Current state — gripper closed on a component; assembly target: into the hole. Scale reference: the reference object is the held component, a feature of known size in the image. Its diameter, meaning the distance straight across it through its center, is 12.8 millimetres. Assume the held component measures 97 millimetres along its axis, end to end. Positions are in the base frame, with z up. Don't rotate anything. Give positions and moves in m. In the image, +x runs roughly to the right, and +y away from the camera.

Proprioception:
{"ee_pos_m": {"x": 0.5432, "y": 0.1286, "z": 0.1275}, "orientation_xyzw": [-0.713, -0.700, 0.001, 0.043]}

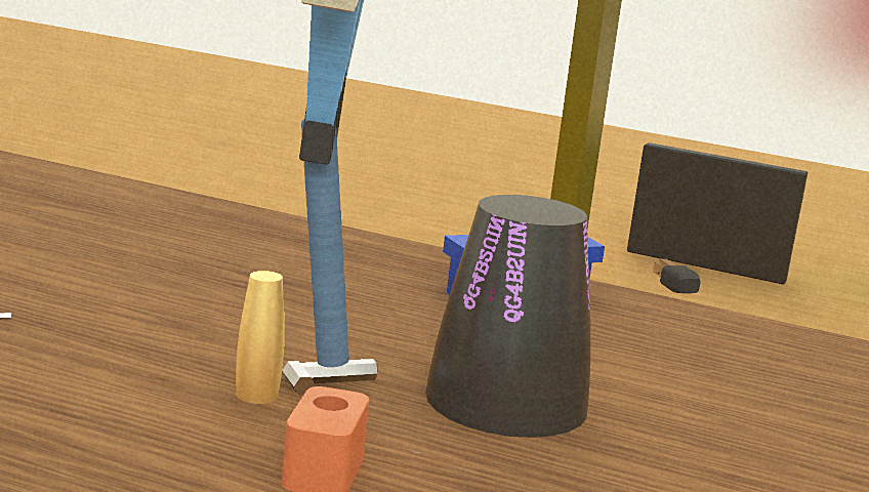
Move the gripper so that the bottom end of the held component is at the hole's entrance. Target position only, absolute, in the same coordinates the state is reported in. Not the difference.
{"x": 0.5441, "y": 0.1229, "z": 0.1117}

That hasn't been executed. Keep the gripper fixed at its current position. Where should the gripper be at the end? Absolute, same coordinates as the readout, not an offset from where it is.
{"x": 0.5432, "y": 0.1286, "z": 0.1275}

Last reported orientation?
[-0.713, -0.700, 0.001, 0.043]
